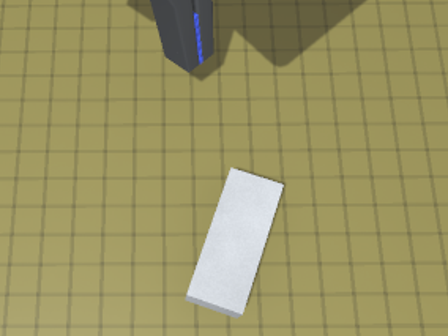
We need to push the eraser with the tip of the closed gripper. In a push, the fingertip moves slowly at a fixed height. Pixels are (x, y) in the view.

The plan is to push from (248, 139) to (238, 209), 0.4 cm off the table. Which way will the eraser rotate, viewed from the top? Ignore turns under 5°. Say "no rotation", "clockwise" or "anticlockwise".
no rotation
